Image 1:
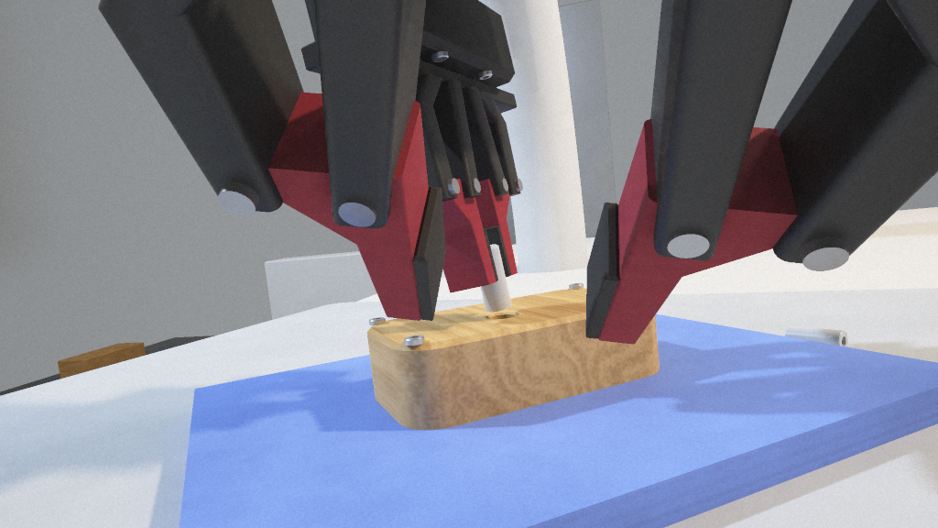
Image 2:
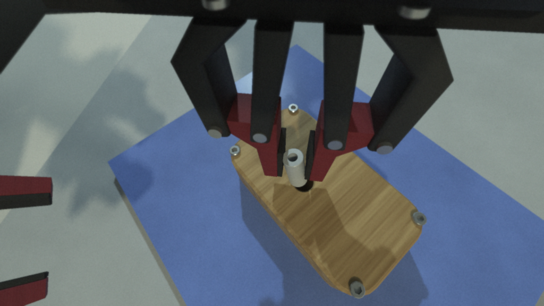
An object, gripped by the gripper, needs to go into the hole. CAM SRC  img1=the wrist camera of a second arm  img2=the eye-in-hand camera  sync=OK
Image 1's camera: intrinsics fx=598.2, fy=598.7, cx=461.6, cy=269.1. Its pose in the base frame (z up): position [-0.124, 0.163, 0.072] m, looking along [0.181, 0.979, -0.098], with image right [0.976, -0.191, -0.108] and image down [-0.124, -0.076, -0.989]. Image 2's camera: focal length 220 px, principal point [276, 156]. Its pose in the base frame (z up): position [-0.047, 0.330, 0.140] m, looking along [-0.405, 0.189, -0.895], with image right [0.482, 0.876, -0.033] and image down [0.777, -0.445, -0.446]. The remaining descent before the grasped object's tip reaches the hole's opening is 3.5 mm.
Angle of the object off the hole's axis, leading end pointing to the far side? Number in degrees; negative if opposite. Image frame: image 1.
+8

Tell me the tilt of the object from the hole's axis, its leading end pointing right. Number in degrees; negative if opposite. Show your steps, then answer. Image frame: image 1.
Leading end at [498, 307]
10 mm back along its center line: [492, 278]
If it were straight, that would be at [495, 277]
The difference has a component of 3.6 px left
At about 3.03 px/mm, that's 3.6 / 3.03 = 1.2 mm
Its top leans asin(1.2 / 10) = 7° that way, so its leading end points right
Answer: +7

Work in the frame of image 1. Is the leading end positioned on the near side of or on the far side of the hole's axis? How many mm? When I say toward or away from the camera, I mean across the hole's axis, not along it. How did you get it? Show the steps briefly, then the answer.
Image 1: leading end at [498, 307], hole at [502, 315]
Image 2: leading end at [298, 178], hole at [303, 181]
Let g be the gap along the axis, d the offset away from image 1's camera, and s the offset to the right in image 1
s ≈ -0.9 mm
In image 1 it looks 3.0 mm out along the axis: 0.98 g + 0.18 d = 3.0
In image 2 it looks -2.8 mm across the axis (right is positive): 0.86 d + 0.5 s = -2.8
Solving: g = 3.6 mm, d = -2.7 mm
Answer: Near side, 2.7 mm
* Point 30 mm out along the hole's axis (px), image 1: [493, 227]
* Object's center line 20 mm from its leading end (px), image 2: [292, 157]
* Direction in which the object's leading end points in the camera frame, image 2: [0.19, 0.51, 0.84]
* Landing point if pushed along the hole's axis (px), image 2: [297, 181]
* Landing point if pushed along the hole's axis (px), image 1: [499, 317]

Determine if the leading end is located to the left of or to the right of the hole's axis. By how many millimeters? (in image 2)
Left, 2.9 mm

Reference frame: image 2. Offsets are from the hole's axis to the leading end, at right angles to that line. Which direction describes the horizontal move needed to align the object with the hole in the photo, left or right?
Right
